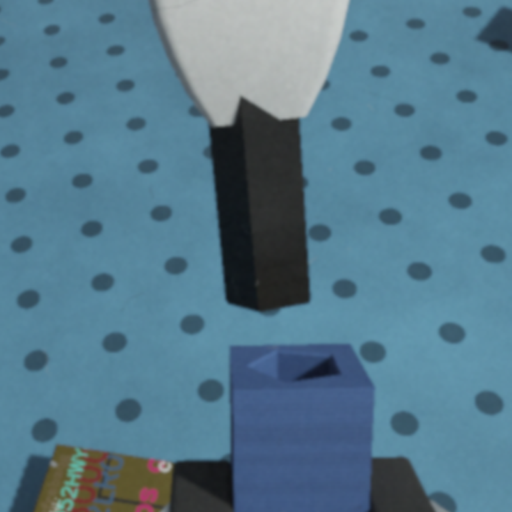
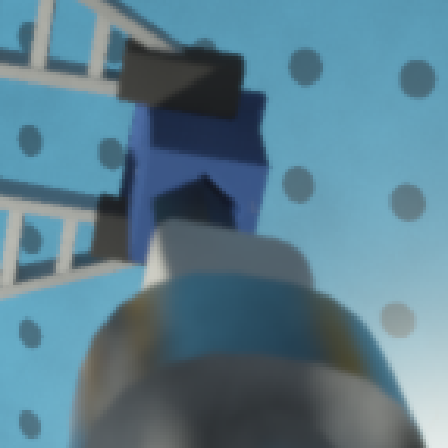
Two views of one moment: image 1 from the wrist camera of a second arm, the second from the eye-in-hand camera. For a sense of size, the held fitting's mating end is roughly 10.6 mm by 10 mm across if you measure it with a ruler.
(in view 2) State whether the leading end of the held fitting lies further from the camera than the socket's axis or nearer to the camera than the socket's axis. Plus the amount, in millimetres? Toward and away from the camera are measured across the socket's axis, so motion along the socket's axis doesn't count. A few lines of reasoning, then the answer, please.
View 2: tip at (189, 217), socket at (198, 215)
View 1: tip at (271, 300), socket at (296, 364)
Let g be the gap along the axis, d the offset away from view 2's camera, and s the offset to the right in view 2
s ≈ -1.2 mm
In view 2 it looks 0.2 mm out along the axis: 0.4 g + 0.92 d + 0.01 s = 0.2
In view 1 it looks 7.8 mm out along the axis: 0.94 g + 0.13 d + 0.32 s = 7.8
Solving: g = 9.2 mm, d = -3.8 mm
So: nearer, 3.8 mm

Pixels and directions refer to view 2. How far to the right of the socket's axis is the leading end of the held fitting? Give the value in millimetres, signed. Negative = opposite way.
-1.2

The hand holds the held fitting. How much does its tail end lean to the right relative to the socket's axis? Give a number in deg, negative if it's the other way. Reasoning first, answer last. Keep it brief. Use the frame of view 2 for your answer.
Tip at (189, 217)
50 mm back along its center line: (224, 399)
If it were straight, that would be at (208, 435)
The difference has a component of 19.1 px to the right
At about 10.94 px/mm, that's 19.1 / 10.94 = 1.7 mm
Its tail end leans asin(1.7 / 50) = 2° that way, so its tip points to the left
So: 2

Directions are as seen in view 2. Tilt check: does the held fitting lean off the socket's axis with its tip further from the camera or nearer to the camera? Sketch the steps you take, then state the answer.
If it were straight, the held fitting would be seen about 24° from end-on
It's seen about 20° from end-on
Its tail end leans 24 - 20 = 4° nearer to the camera, so its tip points further from the camera
So: further
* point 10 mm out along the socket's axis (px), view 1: (297, 289)
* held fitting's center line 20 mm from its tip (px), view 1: (257, 130)
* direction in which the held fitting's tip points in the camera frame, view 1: [0.11, 0.95, 0.29]
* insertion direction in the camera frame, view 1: [0.03, 0.95, 0.31]
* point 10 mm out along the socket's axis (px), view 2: (202, 246)
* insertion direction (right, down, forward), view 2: [0.01, -0.43, 0.90]
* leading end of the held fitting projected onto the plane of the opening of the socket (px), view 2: (186, 189)
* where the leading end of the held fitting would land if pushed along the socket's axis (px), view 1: (270, 371)

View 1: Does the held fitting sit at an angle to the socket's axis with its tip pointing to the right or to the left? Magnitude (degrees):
right, 5°

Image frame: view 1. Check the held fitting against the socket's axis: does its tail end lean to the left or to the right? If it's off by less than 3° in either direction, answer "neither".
left
